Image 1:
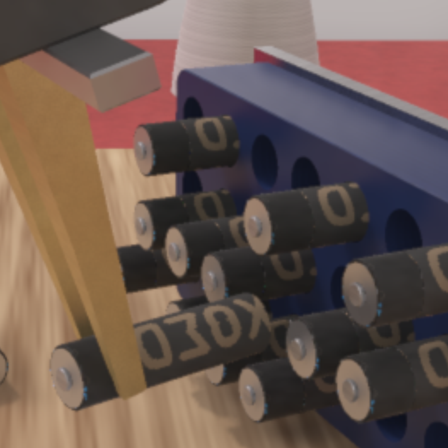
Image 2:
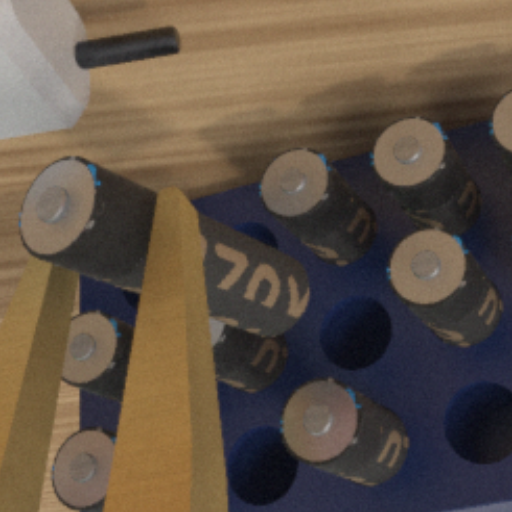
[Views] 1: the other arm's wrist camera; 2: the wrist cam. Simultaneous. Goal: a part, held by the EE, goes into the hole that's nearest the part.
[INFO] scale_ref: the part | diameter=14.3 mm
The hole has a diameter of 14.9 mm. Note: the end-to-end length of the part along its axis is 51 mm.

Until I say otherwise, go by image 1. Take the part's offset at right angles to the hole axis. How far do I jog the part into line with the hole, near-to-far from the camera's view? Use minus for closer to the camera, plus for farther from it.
+4.0 mm

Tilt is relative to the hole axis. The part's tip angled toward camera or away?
away

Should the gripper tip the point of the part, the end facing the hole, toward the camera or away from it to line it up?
Toward the camera

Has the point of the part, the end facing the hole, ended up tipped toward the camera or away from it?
Away from it

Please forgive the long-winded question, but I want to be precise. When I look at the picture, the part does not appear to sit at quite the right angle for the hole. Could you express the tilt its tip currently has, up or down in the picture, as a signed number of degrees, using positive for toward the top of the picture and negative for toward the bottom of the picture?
+4.5°

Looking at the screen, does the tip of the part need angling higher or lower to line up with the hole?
Lower

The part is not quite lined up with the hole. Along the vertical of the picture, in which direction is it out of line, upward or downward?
Downward

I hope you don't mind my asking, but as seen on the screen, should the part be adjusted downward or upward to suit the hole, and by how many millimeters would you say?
Upward, 2.1 mm
